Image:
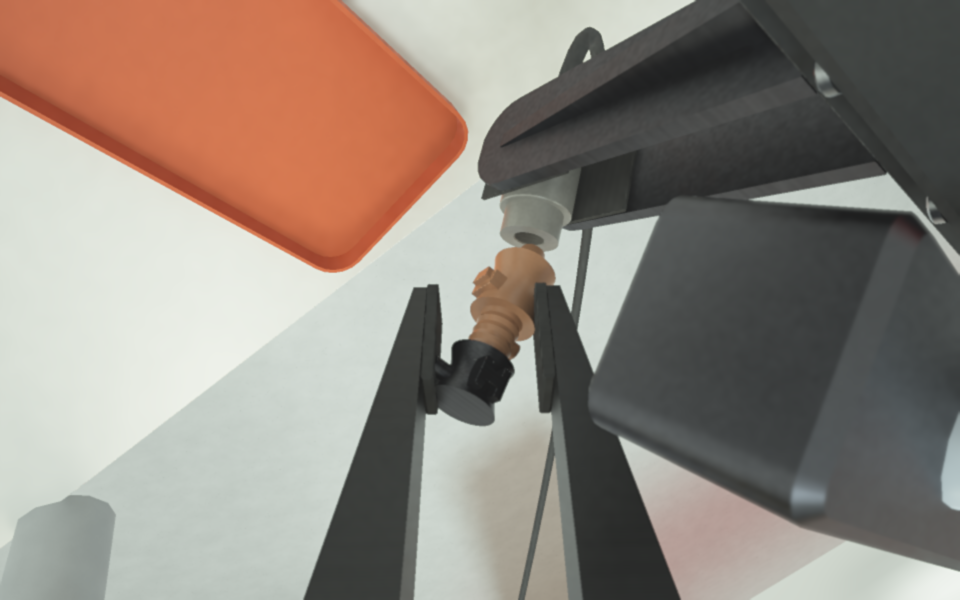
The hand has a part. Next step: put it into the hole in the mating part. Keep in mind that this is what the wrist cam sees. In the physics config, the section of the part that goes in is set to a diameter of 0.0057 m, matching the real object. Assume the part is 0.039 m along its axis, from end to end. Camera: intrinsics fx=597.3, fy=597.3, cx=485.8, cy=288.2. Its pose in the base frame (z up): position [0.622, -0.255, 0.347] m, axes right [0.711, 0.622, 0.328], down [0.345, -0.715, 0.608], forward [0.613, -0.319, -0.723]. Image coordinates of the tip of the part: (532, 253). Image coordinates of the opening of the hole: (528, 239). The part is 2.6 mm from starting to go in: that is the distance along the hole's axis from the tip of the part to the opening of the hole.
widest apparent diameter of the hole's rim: 30 px
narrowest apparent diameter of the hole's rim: 12 px
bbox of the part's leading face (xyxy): [520, 243, 545, 262]
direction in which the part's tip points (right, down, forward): [0.37, -0.73, 0.57]
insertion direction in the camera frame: [0.22, -0.93, 0.30]
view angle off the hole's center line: 67°
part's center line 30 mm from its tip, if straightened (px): (502, 390)
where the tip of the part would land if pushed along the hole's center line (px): (535, 241)

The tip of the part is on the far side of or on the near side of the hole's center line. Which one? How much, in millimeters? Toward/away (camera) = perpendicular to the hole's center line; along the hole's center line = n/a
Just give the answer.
far side, 1 mm

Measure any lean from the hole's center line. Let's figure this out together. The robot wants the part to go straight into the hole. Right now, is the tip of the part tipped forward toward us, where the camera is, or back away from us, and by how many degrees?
Back away from us, 19 degrees.

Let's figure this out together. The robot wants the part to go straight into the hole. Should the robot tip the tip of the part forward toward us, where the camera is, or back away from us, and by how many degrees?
Forward toward us, 19 degrees.

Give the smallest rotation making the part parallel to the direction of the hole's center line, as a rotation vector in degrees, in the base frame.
[7, 14, 14]

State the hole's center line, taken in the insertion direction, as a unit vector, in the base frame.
[0.02, 0.71, -0.71]

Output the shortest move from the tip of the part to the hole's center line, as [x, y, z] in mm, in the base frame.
[-1.5, -0.3, -0.4]

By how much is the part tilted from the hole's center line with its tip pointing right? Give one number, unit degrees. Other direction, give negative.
+10

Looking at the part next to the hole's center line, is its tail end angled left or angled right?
left
